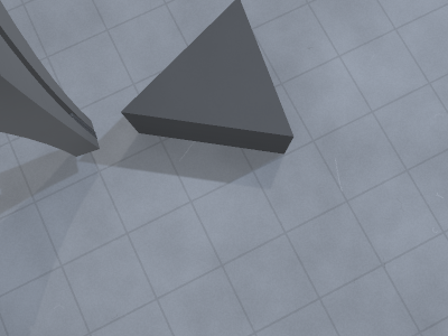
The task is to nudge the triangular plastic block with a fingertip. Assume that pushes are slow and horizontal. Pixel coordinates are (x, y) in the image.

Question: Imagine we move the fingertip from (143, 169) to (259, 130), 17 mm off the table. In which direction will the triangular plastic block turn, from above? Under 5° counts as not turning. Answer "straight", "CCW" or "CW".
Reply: CCW
